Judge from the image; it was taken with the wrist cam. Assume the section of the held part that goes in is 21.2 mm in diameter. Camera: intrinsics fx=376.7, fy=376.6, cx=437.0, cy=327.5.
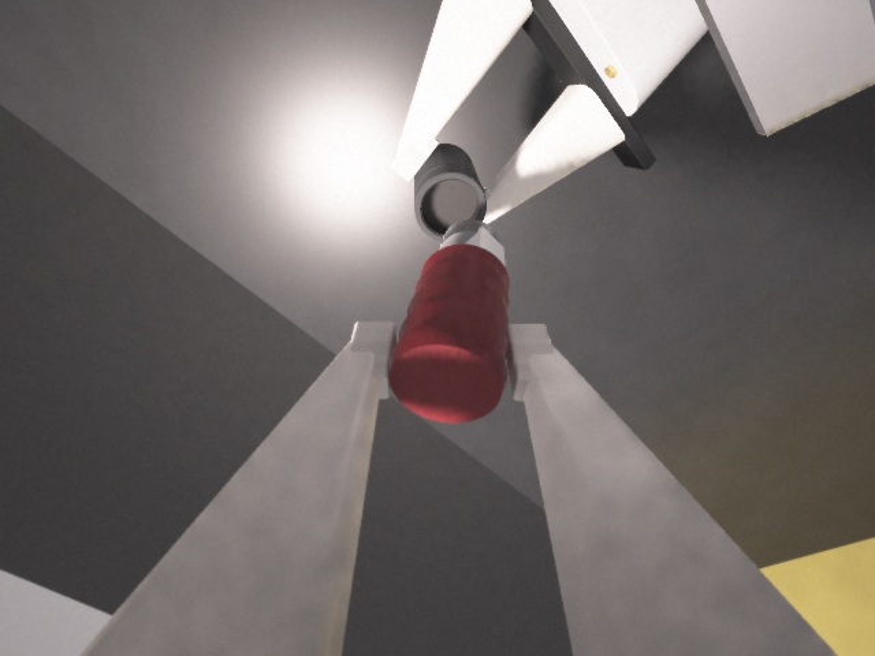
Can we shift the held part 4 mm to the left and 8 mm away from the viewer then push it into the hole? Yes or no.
No. That move goes the wrong way. Tilt the held part's back end 11 degrees to the right and 4 degrees away from the viewer, pivoting on its tip. Move the held part 4 mm to the left and 8 mm toward the viewer. Then slide it straight in.

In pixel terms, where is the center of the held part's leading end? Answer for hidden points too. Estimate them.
(471, 246)

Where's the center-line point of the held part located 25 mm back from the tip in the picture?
(464, 284)

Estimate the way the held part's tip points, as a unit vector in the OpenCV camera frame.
[0.16, -0.63, 0.76]

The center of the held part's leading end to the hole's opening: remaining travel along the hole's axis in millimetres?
18 mm

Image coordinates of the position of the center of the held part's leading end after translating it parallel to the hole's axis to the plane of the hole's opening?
(466, 225)
